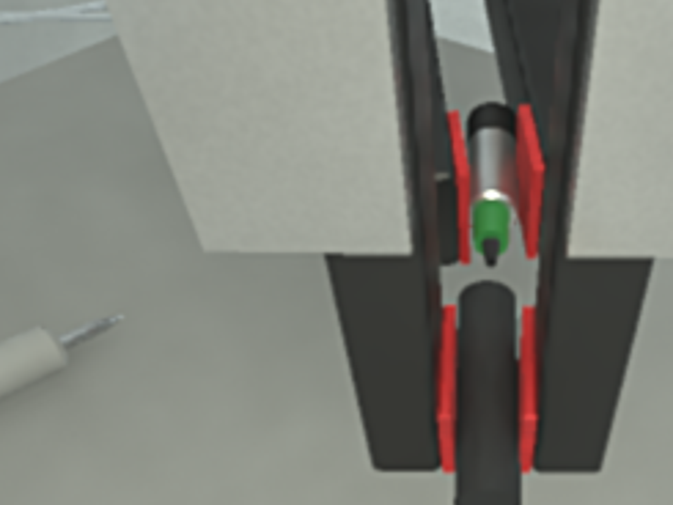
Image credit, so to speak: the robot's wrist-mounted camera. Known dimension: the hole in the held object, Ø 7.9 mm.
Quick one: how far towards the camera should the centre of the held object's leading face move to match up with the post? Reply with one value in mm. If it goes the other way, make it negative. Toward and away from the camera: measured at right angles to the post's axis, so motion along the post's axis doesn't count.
3
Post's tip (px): (490, 263)
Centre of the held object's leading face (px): (487, 299)
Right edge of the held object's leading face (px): (516, 299)
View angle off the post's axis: 46°
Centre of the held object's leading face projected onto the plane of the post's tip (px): (487, 276)
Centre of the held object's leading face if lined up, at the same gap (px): (490, 286)
